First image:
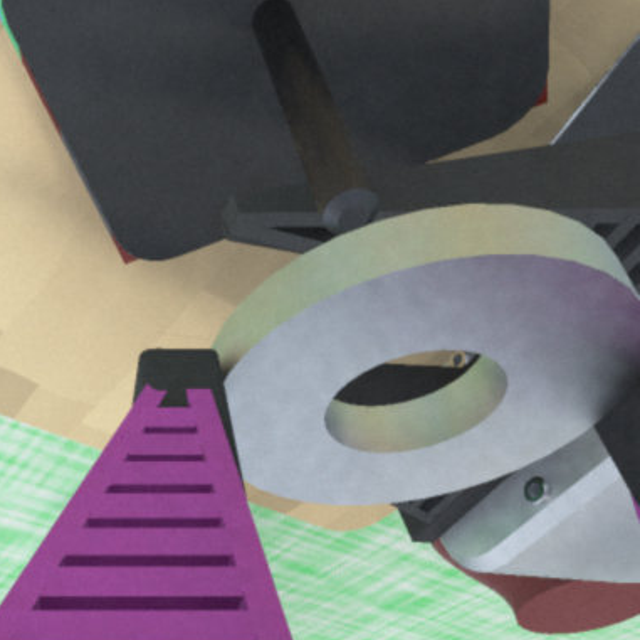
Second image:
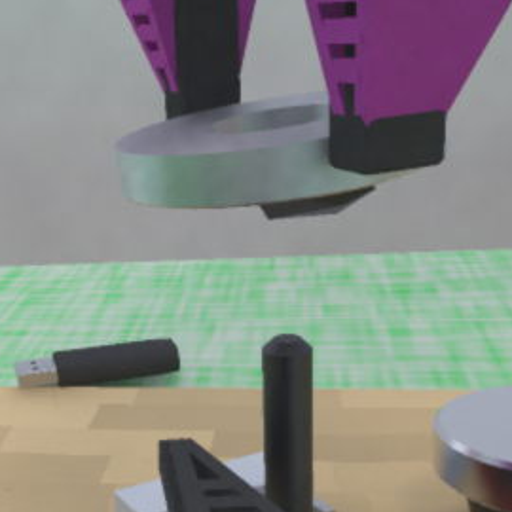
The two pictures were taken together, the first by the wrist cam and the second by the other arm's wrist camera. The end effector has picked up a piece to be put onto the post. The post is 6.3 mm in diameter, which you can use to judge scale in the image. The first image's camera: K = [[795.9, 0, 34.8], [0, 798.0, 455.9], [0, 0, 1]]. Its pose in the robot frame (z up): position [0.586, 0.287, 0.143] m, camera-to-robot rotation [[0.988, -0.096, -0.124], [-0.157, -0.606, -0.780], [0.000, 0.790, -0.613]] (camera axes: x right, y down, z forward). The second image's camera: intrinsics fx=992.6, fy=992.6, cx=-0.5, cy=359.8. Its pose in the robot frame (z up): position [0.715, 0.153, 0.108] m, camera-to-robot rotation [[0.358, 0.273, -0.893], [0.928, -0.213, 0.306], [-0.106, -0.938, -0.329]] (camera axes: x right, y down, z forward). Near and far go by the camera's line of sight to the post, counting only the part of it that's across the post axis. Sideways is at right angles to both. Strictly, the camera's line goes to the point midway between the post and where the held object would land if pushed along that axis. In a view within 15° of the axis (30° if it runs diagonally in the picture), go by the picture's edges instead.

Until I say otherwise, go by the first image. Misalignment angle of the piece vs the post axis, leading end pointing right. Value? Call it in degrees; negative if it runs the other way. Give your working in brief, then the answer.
Leading end at x=398, y=357
10 mm back along its center line: x=423, y=440
If it were straight, that would be at x=428, y=435
The difference has a component of 6.3 px left
At about 12.01 px/mm, that's 6.3 / 12.01 = 0.5 mm
Its tail end leans asin(0.5 / 10) = 3° that way, so its leading end points right
=> 3
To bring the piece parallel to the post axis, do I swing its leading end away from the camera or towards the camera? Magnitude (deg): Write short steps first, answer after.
Leading end at x=398, y=357
10 mm back along its center line: x=423, y=440
If it were straight, that would be at x=428, y=435
The difference has a component of 3.7 px away from the camera
At about 6.24 px/mm, that's 3.7 / 6.24 = 0.6 mm
Its tail end leans asin(0.6 / 10) = 3° that way, so its leading end points towards the camera
=> 3 degrees away
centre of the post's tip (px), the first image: x=353, y=219
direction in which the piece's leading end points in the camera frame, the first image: [0.01, -0.84, 0.55]
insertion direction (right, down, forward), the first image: [0.00, -0.79, 0.61]
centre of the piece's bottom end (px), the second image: x=277, y=168
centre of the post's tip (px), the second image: x=286, y=338
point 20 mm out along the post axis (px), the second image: x=285, y=182
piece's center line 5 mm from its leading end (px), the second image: x=273, y=126
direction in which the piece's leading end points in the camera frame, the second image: [0.18, 0.93, 0.33]
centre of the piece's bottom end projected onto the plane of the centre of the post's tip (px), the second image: x=280, y=337
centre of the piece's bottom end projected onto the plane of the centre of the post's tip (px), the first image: x=345, y=223
